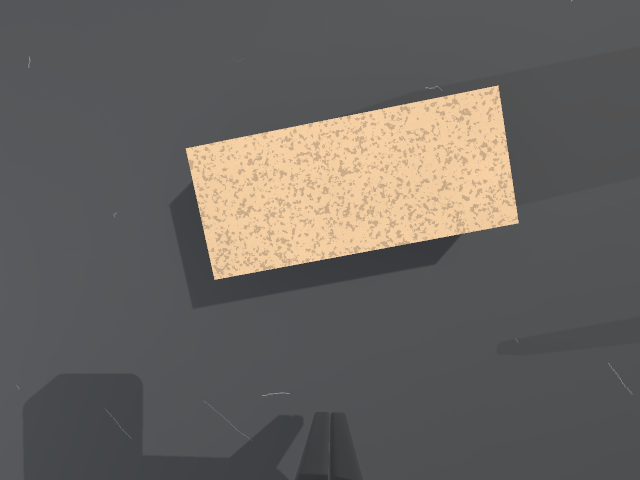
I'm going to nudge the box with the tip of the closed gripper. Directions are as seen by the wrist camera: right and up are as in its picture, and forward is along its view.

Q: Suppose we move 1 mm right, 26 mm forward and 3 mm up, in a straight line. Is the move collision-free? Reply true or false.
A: true
